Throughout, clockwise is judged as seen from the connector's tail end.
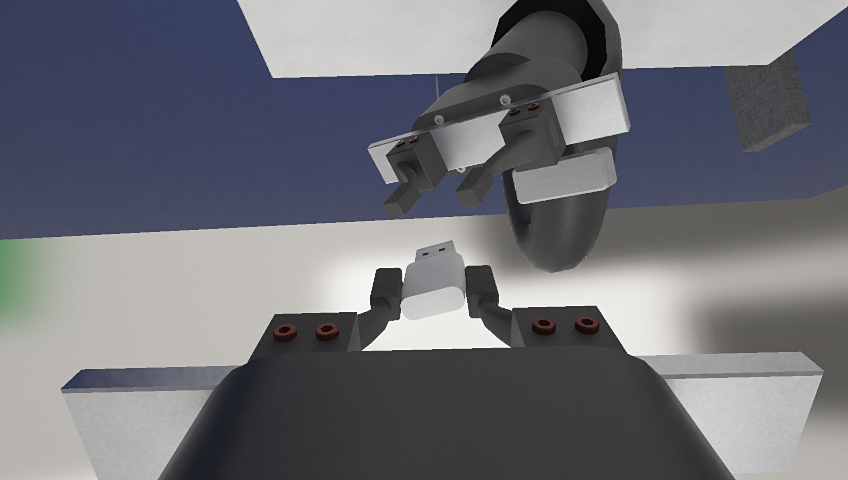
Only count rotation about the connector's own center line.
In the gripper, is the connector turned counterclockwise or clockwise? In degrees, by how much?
Counterclockwise, 16°

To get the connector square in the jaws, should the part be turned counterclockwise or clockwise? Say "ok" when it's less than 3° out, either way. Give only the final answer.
Clockwise
